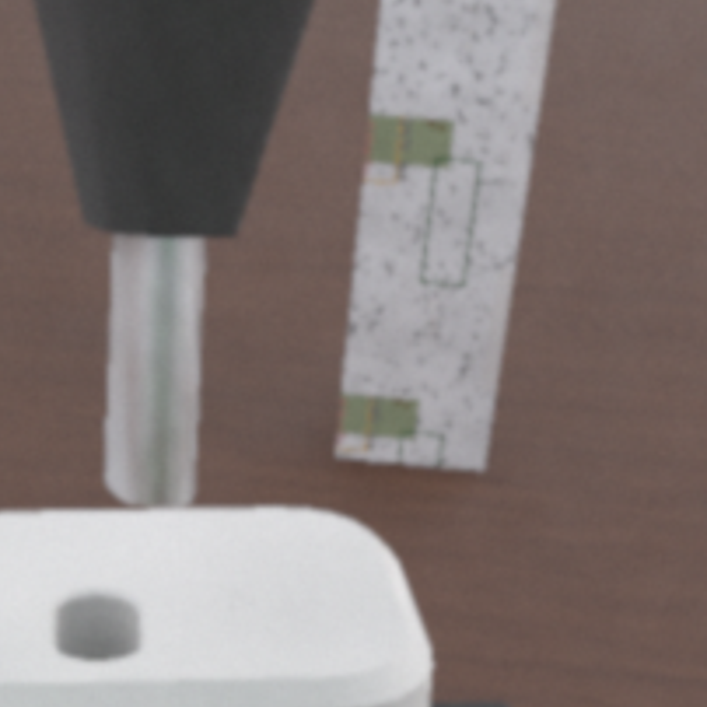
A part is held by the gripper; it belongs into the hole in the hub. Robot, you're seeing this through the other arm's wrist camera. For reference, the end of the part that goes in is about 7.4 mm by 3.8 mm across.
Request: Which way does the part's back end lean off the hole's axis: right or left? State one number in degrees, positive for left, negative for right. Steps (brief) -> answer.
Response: Tip at [148, 493]
20 mm back along its center line: [163, 103]
If it were straight, that would be at [149, 112]
The difference has a component of 15.7 px right
At about 20.15 px/mm, that's 15.7 / 20.15 = 0.8 mm
Its back end leans asin(0.8 / 20) = 2° that way, so its tip points left
Final answer: -2
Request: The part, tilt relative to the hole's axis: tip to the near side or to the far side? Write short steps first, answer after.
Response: If it were straight, the part would be seen about 67° from end-on
It's seen about 78° from end-on
Its back end leans 78 - 67 = 11° to the far side, so its tip points to the near side
Final answer: Near side
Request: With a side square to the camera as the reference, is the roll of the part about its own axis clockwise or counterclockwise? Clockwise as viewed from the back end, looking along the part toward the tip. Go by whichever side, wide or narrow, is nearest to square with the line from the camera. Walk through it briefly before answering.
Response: Across its tip, its midline runs from [114, 494] to [182, 493]
Square to the camera, that would run from [113, 492] to [183, 495]
So it's rolled about 15° counterclockwise
Final answer: Counterclockwise
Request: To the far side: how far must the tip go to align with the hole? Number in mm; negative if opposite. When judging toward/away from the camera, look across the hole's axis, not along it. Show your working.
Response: Tip at [148, 493], hole at [97, 623]
Gap along the axis ≈ 7.7 mm
Pushed straight in, it lands at [148, 621]
Its miss has a component of 1.3 px to the far side
Scale that way ≈ 8.04 px/mm
Offset = 1.3 / 8.04 = 0.2 mm
Final answer: -0.2
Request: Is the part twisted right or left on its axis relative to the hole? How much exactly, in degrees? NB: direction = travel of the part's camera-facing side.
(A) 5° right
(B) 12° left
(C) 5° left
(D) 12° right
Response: D
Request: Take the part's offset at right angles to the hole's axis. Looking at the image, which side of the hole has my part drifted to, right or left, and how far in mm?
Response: Right, 2.8 mm
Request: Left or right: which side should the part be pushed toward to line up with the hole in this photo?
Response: left
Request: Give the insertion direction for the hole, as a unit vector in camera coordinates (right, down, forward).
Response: [0.00, 0.86, 0.51]
